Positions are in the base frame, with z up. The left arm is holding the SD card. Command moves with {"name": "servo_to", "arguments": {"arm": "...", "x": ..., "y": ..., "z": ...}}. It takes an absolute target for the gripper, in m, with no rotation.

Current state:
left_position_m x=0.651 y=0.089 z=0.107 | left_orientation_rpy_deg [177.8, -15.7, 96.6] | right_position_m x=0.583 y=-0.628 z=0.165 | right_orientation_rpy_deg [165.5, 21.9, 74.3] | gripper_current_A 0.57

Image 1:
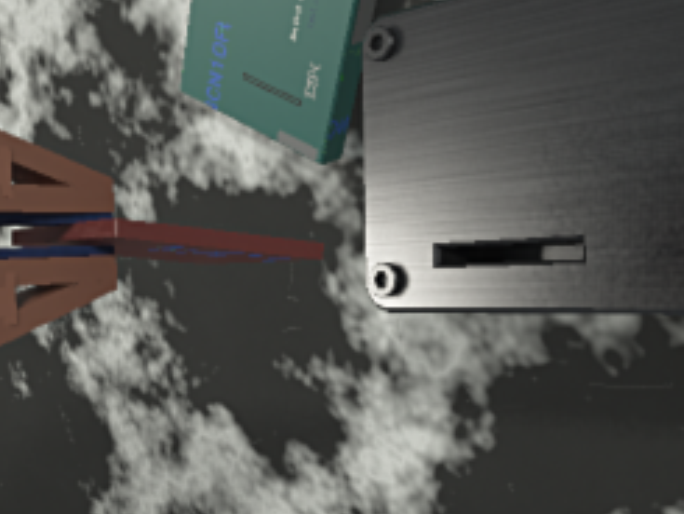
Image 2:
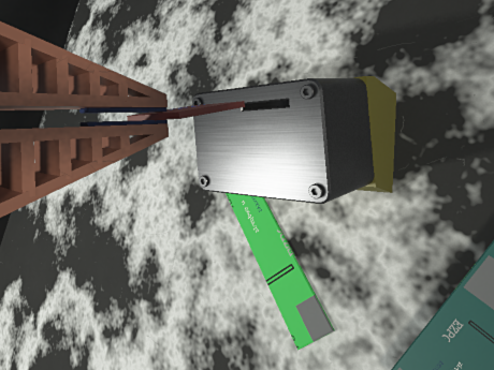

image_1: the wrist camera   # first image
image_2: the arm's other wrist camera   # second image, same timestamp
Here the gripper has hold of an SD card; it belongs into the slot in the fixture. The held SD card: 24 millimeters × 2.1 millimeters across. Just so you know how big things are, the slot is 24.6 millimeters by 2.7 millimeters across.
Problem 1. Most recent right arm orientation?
[165.5, 21.9, 74.3]
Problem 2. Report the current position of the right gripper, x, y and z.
x=0.583 y=-0.628 z=0.165
